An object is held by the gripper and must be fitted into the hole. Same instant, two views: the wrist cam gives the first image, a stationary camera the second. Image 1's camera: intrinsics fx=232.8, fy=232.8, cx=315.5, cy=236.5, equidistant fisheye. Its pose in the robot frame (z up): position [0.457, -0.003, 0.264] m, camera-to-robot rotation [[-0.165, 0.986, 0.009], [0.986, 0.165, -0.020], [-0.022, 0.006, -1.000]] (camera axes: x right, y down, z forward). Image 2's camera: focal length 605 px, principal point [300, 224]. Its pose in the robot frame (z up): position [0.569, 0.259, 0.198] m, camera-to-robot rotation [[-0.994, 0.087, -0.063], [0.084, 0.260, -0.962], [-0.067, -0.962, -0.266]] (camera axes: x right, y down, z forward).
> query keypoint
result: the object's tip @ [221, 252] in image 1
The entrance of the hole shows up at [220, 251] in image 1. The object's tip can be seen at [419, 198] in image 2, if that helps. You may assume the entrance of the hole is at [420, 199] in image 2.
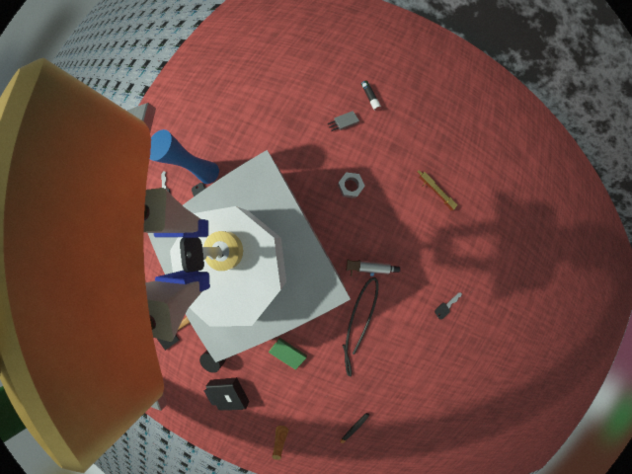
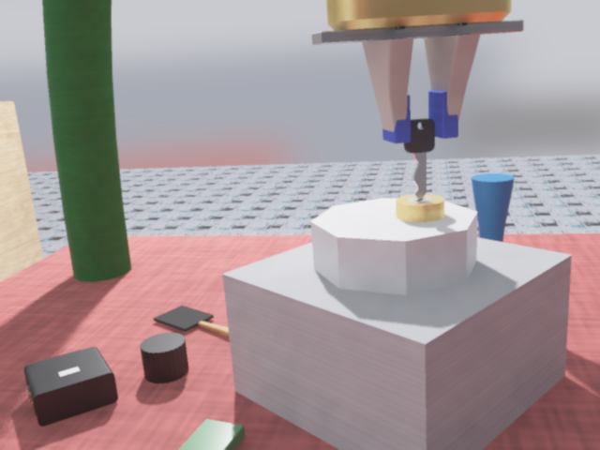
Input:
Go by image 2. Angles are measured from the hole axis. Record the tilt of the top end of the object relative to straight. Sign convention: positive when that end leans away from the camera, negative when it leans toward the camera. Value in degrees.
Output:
4°
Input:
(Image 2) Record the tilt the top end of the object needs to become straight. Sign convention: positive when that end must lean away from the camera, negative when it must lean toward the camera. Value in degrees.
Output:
-4°
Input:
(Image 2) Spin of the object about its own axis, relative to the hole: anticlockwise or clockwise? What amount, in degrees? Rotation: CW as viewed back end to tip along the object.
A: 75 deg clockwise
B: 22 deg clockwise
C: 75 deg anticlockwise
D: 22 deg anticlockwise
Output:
B
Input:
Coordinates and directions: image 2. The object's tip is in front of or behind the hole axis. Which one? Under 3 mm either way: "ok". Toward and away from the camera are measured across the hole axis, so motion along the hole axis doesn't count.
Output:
ok
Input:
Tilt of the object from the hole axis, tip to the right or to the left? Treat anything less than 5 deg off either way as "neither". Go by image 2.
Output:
neither
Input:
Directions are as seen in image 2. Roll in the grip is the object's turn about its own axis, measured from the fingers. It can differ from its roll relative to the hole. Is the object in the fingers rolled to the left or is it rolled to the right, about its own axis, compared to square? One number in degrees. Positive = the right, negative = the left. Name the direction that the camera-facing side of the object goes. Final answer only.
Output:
8
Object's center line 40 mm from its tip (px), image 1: [187, 254]
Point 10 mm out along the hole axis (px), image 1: [213, 252]
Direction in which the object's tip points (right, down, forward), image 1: [0.08, 0.04, 1.00]
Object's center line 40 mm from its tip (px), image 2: [419, 126]
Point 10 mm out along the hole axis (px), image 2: [419, 182]
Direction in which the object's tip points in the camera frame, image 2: [0.04, 0.98, 0.20]
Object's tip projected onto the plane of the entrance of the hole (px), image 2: [419, 200]
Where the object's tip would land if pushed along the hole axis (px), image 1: [222, 252]
